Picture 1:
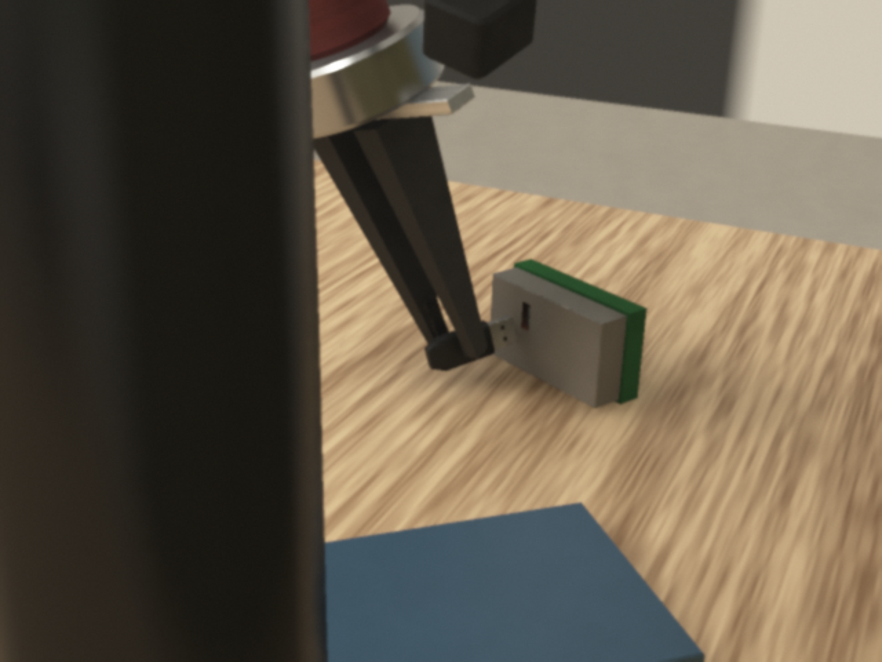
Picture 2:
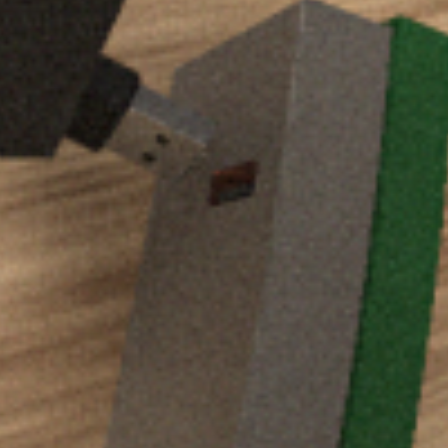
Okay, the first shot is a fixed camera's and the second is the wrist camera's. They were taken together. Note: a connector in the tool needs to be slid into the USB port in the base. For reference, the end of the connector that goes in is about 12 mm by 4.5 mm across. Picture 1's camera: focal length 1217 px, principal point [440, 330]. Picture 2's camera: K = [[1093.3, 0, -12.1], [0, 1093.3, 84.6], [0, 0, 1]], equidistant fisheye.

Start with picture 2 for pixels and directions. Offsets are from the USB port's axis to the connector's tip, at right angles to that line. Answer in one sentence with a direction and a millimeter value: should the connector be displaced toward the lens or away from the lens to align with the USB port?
It should be displaced 7.6 mm toward the lens.
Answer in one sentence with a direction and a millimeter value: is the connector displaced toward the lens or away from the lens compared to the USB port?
It is displaced 7.6 mm away from the lens.
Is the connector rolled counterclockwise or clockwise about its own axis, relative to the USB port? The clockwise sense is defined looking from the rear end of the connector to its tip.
counterclockwise
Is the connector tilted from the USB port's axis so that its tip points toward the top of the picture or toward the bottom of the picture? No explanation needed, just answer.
down
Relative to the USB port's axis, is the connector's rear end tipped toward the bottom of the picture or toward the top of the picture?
up
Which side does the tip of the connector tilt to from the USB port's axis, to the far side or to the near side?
near side
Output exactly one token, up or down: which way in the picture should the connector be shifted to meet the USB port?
down
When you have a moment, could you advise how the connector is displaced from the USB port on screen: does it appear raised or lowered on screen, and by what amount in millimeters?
Raised, 2.4 mm
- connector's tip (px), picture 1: [513, 328]
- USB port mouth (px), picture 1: [525, 316]
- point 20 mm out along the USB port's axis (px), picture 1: [491, 326]
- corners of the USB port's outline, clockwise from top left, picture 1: [522, 301], [530, 304], [528, 331], [520, 327]
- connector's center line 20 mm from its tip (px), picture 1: [472, 342]
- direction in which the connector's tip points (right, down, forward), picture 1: [0.90, -0.32, 0.30]
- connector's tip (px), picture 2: [196, 154]
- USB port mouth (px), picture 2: [232, 183]
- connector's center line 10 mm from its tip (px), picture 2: [132, 121]
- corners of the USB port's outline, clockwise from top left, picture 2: [213, 172], [259, 157], [253, 195], [207, 208]
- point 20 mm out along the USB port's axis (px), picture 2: [96, 144]
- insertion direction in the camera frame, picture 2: [0.93, 0.28, 0.22]
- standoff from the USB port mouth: 2.8 mm
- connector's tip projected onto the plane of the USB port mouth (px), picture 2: [214, 159]
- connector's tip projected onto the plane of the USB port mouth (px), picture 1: [518, 326]
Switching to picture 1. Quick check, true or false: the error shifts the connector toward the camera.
False
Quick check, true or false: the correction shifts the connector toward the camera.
True
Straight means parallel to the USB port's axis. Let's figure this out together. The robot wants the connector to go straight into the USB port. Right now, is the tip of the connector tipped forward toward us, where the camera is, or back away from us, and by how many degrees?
Forward toward us, 18 degrees.
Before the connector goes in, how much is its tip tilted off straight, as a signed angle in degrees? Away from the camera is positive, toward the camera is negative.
-18°
